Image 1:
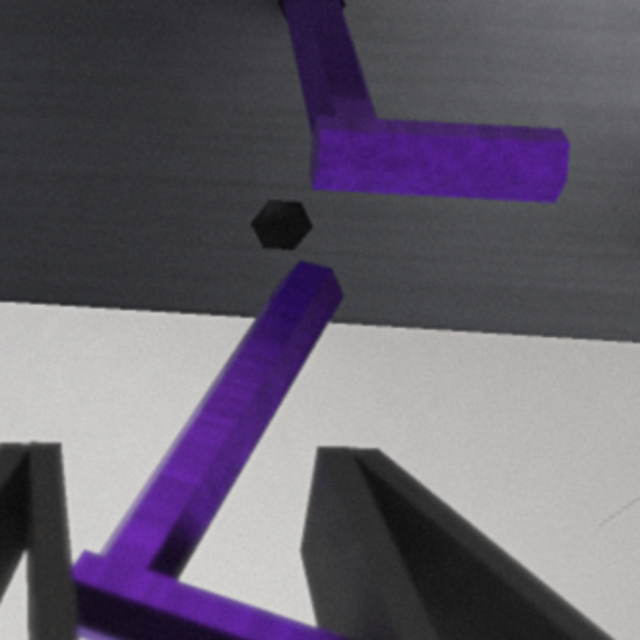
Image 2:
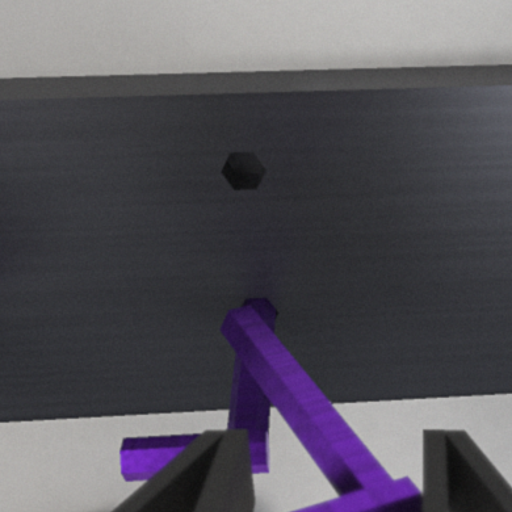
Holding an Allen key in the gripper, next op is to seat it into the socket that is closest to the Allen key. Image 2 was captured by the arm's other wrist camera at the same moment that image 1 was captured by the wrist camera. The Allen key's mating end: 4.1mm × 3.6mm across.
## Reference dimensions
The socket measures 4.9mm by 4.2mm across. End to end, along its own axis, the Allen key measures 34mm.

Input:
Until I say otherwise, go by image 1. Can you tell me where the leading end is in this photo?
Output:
x=313, y=286
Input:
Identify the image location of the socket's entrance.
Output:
x=281, y=225
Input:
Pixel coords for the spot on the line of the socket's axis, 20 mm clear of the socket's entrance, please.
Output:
x=301, y=358
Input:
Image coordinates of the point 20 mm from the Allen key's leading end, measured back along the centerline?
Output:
x=202, y=463
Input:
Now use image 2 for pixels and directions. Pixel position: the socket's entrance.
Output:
x=243, y=171
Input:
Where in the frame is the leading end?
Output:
x=240, y=324
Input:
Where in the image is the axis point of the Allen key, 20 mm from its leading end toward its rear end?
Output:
x=321, y=428
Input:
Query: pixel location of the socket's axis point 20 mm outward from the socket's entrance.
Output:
x=231, y=250
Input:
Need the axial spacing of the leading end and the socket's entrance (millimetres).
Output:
22.1
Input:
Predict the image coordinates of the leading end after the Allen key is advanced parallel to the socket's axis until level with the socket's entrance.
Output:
x=251, y=226
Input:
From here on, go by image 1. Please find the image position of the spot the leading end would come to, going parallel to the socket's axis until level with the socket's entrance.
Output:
x=288, y=147
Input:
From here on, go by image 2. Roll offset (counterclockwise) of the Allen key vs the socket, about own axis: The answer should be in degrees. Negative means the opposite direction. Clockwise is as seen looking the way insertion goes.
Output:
0
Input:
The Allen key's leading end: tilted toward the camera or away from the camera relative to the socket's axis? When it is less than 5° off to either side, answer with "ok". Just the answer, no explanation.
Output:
Away
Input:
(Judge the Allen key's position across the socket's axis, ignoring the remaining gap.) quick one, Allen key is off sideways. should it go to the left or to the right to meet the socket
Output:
to the left
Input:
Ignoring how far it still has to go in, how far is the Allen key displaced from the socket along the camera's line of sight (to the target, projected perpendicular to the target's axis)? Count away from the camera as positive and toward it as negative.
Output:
+6.3 mm
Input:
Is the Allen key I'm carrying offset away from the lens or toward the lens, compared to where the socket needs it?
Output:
It's offset away from the lens.
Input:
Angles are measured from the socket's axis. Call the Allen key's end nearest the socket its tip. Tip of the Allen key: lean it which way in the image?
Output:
Right
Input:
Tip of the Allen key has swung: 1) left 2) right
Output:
1
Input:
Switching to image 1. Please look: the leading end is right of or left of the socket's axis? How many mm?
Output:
1.4 mm right
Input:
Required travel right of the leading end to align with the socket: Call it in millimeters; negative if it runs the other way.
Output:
-1.4
